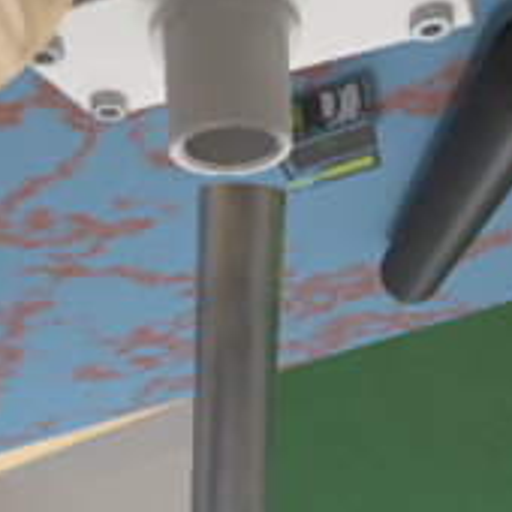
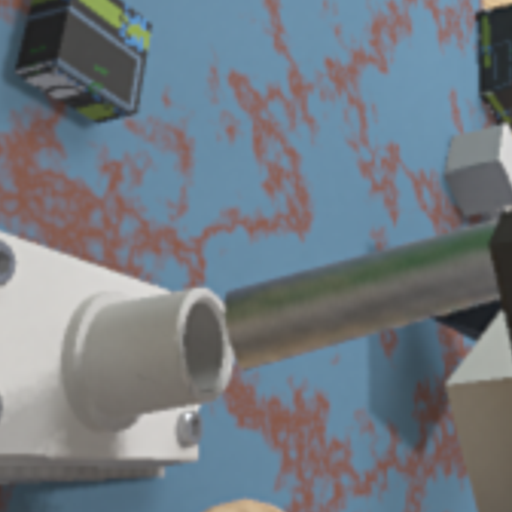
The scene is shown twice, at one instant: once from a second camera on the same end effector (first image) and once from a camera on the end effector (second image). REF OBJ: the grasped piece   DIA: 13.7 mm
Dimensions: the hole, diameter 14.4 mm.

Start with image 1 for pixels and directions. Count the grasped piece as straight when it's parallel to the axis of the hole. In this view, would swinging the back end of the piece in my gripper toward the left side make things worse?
Yes
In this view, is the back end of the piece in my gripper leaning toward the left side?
Yes
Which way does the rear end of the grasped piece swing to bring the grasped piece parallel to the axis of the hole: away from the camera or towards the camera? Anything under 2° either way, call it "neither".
towards
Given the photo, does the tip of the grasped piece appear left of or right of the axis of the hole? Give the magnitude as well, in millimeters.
right, 1.5 mm
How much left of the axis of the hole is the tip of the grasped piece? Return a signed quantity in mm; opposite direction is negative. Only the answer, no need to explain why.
-1.5
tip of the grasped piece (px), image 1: [242, 191]
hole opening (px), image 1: [230, 151]
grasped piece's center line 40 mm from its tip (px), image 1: [232, 454]
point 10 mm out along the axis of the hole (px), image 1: [233, 220]
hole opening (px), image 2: [208, 343]
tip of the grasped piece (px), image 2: [238, 330]
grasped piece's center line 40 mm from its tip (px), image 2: [474, 264]
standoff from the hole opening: 5.6 mm
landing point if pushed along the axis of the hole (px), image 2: [204, 336]
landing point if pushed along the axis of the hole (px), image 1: [240, 152]
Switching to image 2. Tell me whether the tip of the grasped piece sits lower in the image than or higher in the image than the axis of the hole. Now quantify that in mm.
higher, 1.4 mm
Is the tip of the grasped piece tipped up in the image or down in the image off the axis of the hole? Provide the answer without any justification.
down
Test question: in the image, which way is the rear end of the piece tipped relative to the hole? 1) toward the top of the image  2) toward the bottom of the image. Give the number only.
1
